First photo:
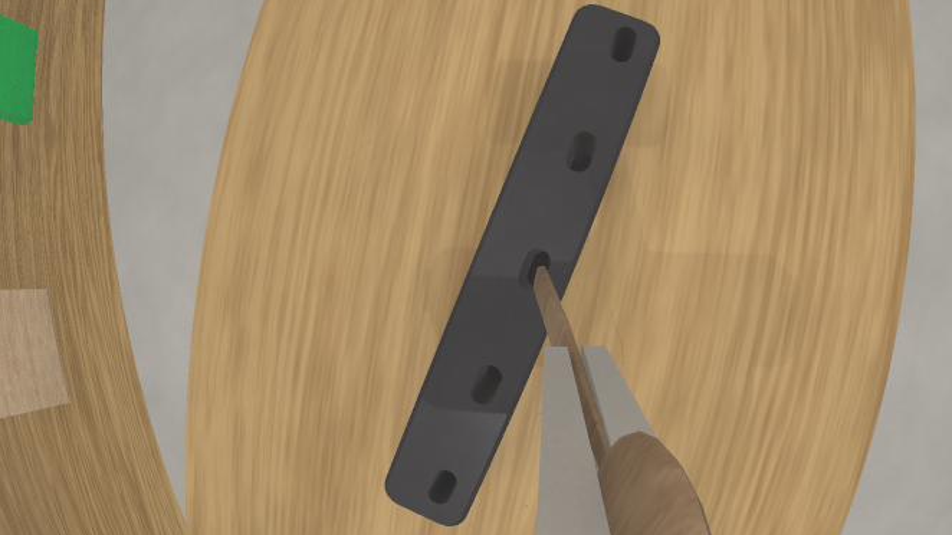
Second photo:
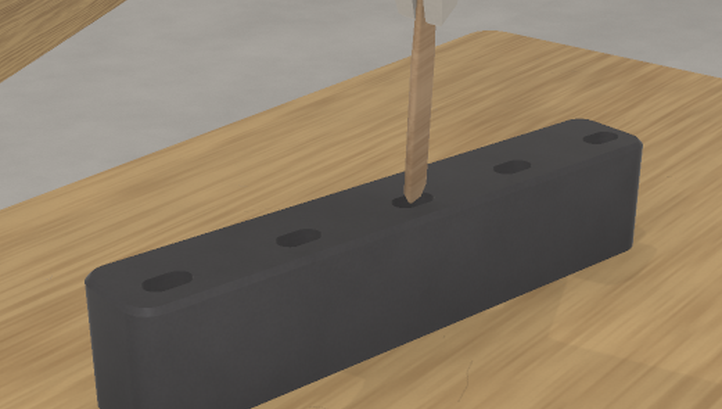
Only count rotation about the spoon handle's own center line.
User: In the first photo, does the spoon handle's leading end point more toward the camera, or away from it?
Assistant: away

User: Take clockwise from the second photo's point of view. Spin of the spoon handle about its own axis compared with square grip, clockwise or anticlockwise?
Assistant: clockwise
